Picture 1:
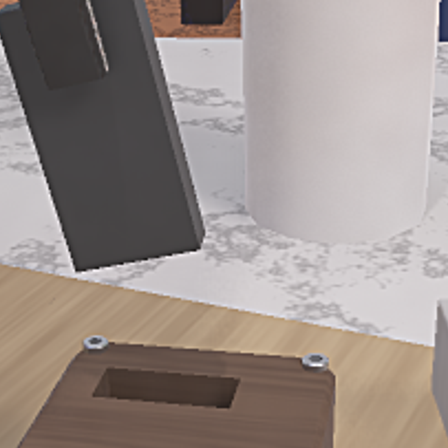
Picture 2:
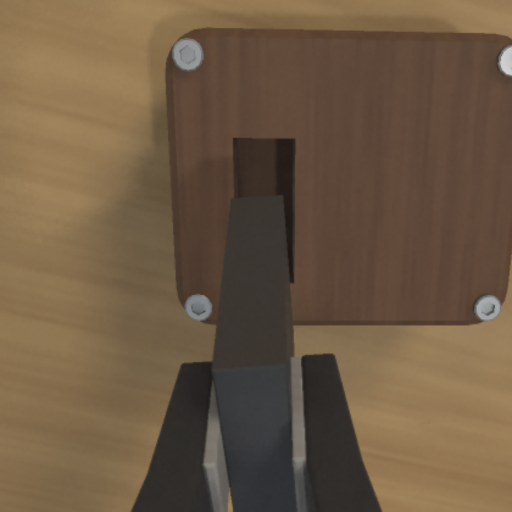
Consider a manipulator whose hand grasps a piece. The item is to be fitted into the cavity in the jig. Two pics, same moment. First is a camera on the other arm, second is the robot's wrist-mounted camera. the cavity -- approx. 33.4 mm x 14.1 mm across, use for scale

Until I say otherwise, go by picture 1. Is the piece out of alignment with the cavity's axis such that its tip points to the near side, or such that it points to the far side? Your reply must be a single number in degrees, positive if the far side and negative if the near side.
-4
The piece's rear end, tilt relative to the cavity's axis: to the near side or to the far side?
far side
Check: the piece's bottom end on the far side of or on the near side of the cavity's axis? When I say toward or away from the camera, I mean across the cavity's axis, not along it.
far side
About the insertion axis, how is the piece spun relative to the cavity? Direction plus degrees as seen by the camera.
CCW 4°
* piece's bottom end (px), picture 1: (141, 253)
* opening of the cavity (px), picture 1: (166, 387)
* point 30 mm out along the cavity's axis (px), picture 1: (161, 273)
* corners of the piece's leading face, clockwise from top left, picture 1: (85, 256), (206, 233), (200, 250), (75, 273)
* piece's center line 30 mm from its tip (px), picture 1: (103, 125)
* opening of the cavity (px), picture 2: (264, 213)
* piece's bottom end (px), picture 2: (263, 266)
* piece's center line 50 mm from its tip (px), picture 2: (260, 421)
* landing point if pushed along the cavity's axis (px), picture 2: (265, 232)
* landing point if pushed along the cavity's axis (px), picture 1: (148, 386)
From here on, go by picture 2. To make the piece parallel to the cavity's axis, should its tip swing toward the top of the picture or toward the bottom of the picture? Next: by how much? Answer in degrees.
down, 13°
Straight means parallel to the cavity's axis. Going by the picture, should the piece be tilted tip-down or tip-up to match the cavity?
tip-down
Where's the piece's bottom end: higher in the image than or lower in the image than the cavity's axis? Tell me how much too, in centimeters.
lower, 0.43 cm
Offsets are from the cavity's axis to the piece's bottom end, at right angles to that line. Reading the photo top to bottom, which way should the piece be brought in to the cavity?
Toward the top
